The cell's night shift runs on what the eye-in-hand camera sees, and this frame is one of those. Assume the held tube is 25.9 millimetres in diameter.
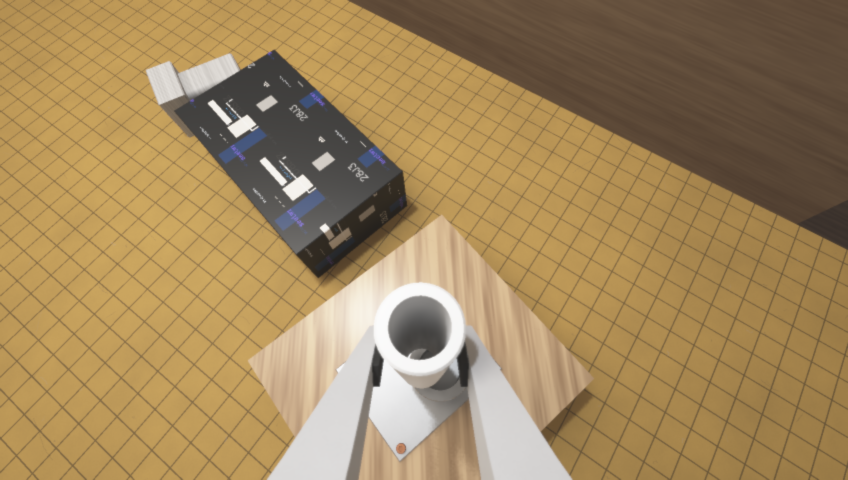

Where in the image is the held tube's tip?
[421, 364]
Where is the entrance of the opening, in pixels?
[439, 367]
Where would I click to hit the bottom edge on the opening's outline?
[440, 390]
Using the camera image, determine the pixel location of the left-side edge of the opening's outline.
[418, 367]
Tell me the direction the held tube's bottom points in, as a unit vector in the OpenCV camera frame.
[-0.01, 0.38, 0.93]
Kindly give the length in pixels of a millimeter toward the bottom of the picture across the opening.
1.7
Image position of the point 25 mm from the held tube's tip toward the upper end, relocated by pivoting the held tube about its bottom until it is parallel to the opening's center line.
[420, 360]
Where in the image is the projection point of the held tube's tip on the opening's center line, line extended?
[440, 366]
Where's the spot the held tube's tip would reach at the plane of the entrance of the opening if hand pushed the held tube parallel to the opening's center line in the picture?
[421, 365]
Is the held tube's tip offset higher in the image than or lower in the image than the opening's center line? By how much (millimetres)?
0.8 mm higher
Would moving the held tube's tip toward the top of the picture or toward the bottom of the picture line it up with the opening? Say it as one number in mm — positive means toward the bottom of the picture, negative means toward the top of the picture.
+0.8
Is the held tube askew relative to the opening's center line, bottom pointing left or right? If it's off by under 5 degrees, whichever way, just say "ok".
ok
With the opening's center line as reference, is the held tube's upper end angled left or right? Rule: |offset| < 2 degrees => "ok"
ok
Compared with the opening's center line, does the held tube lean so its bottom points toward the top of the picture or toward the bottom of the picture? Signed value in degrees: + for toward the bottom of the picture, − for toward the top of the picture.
0
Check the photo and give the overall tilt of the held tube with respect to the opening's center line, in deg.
1
